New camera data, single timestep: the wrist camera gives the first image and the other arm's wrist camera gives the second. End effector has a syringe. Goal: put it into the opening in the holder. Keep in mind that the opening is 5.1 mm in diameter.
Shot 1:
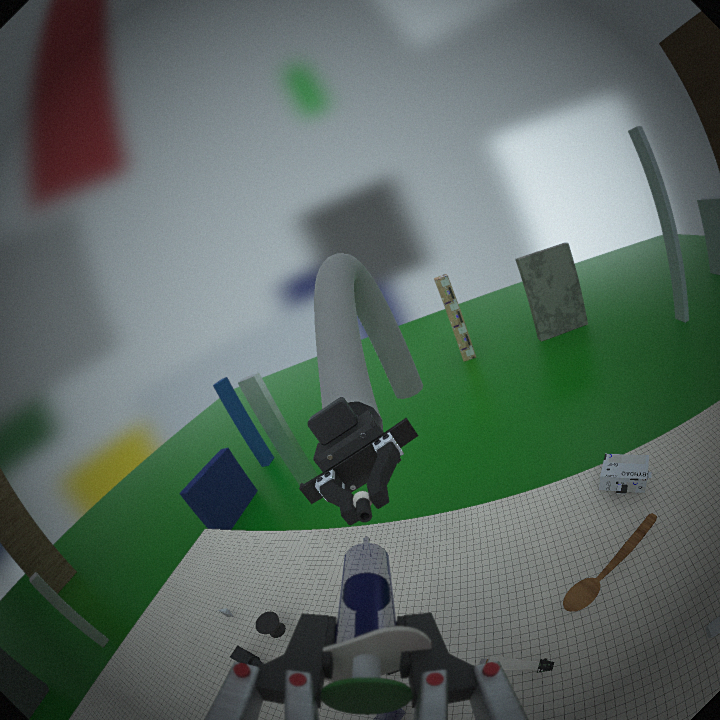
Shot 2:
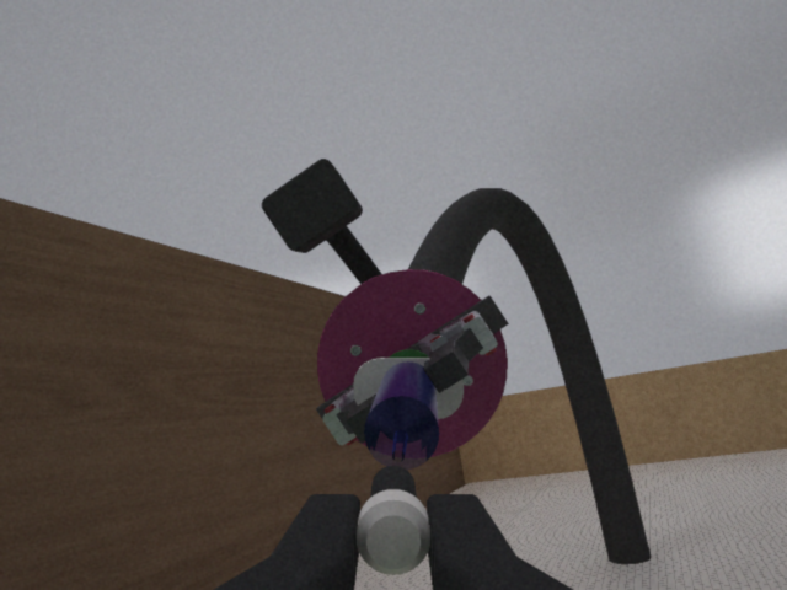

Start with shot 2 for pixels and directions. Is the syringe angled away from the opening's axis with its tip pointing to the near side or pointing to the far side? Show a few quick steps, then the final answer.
Tip at (398, 456)
50 mm back along its center line: (405, 403)
If it were straight, that would be at (396, 411)
The difference has a component of 7.3 px to the near side
At about 3.14 px/mm, that's 7.3 / 3.14 = 2.3 mm
Its back end leans asin(2.3 / 50) = 3° that way, so its tip points to the far side
So: Far side

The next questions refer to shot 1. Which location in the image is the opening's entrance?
(364, 516)

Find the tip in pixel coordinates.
(366, 538)

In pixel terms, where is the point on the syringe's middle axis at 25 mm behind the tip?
(366, 569)

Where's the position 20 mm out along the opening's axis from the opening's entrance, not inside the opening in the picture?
(367, 535)

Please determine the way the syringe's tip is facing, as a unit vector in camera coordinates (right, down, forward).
[0.02, 0.00, 1.00]

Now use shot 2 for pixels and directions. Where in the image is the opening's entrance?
(393, 487)

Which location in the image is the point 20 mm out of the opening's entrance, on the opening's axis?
(393, 457)

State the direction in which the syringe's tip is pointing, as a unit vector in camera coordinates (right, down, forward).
[-0.06, 0.05, -1.00]

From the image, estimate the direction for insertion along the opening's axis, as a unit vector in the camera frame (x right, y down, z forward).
[0.00, 0.00, -1.00]

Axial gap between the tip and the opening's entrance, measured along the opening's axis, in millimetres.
22.1 mm

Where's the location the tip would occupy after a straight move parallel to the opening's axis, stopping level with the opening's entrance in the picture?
(399, 489)

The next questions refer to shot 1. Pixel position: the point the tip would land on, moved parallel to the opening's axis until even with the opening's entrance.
(363, 517)

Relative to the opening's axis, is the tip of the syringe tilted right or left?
Right

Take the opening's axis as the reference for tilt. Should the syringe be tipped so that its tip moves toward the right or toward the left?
Its tip should move toward the left.
